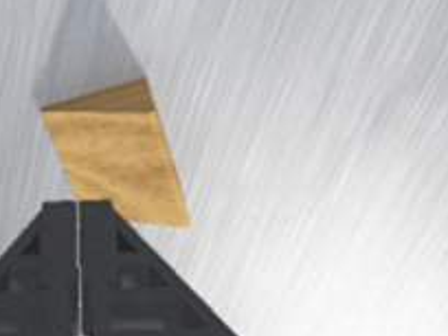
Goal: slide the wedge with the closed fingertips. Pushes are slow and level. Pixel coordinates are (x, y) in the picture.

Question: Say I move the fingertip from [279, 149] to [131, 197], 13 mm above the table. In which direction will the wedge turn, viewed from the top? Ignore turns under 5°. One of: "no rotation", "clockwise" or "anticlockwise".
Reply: clockwise
